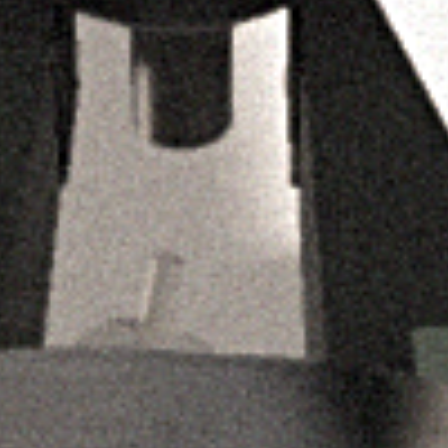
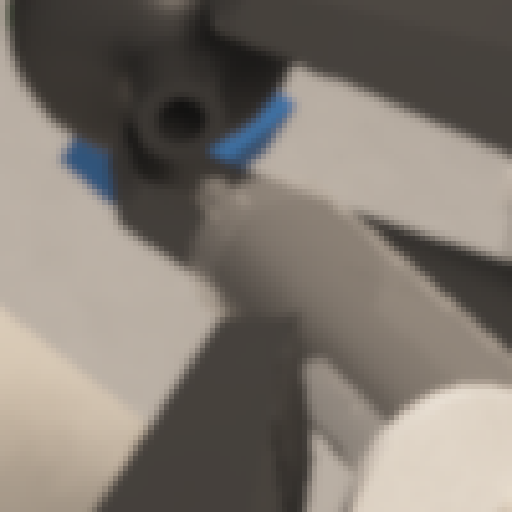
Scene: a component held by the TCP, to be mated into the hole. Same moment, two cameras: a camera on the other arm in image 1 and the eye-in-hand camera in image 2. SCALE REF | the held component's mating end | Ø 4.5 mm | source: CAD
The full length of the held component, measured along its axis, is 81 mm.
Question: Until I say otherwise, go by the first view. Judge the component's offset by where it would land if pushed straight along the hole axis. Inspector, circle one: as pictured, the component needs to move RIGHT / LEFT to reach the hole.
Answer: Right
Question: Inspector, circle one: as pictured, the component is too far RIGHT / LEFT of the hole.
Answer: Left
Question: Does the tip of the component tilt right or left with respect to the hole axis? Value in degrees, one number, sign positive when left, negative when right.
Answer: -9.7
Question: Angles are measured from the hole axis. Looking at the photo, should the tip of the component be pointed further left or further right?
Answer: It should be pointed further left.
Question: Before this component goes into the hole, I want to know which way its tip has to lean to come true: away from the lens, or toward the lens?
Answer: Toward the lens
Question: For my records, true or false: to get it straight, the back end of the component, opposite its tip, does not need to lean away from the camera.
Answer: False
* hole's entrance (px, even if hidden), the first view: (182, 118)
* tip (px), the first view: (167, 259)
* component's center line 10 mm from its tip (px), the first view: (155, 327)
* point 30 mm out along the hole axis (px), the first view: (186, 305)
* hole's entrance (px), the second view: (181, 120)
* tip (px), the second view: (212, 192)
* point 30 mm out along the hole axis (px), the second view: (213, 243)
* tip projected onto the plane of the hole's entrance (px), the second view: (189, 106)
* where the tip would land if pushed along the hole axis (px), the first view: (163, 118)
